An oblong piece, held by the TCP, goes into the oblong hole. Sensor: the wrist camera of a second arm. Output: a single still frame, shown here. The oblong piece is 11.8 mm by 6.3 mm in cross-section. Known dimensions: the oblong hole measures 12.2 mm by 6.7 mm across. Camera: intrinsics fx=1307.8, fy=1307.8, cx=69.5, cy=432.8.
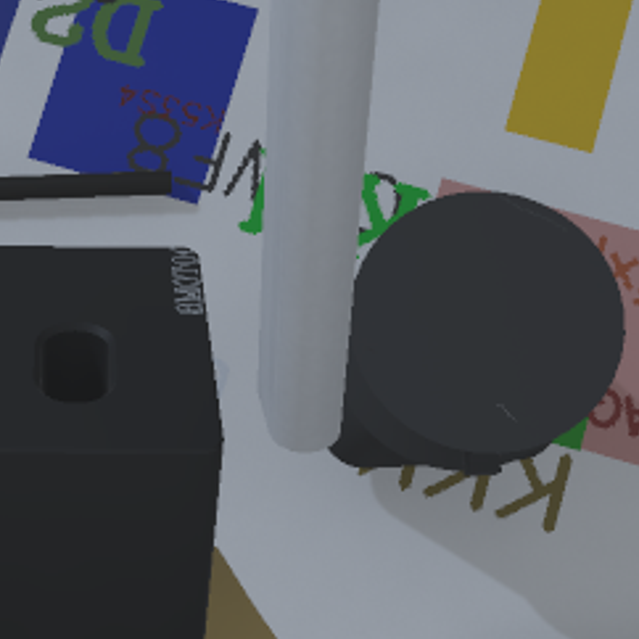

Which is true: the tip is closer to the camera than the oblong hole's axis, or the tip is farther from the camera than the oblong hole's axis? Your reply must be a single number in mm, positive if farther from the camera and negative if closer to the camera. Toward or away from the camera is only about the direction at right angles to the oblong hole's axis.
-7.1
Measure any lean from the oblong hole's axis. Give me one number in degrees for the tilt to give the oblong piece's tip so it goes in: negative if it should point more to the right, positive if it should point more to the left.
+4°
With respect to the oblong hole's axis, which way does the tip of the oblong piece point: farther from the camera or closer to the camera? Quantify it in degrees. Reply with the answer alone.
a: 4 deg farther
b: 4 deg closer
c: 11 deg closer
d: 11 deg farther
a
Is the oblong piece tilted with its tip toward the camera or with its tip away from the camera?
It's tilted 4° with its tip away from the camera.
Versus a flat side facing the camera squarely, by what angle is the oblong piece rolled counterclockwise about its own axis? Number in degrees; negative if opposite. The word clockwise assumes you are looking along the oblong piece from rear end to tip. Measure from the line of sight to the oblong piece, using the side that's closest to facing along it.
+13
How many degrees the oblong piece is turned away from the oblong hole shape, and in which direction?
4° counterclockwise
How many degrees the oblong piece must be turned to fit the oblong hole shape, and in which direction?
4° clockwise
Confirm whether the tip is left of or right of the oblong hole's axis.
right
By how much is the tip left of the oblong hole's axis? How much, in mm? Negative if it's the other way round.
-21.0
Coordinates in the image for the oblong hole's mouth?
[75, 360]
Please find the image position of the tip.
[297, 412]
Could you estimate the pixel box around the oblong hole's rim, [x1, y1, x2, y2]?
[40, 325, 110, 398]
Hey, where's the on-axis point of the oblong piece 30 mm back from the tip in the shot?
[315, 113]
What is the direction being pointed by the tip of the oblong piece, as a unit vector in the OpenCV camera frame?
[0.07, 0.74, 0.67]
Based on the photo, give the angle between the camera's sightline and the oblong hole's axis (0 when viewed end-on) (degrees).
54 deg
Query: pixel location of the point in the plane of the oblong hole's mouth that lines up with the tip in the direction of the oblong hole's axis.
[296, 420]
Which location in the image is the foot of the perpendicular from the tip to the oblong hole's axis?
[75, 353]
